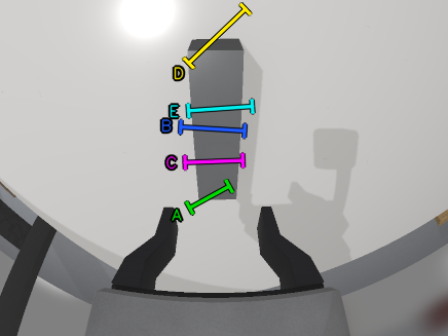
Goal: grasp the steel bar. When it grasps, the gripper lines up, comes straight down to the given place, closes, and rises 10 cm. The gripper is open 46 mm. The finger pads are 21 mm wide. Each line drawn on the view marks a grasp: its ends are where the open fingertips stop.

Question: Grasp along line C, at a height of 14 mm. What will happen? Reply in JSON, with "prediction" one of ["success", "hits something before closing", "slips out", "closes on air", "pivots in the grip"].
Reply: {"prediction": "pivots in the grip"}
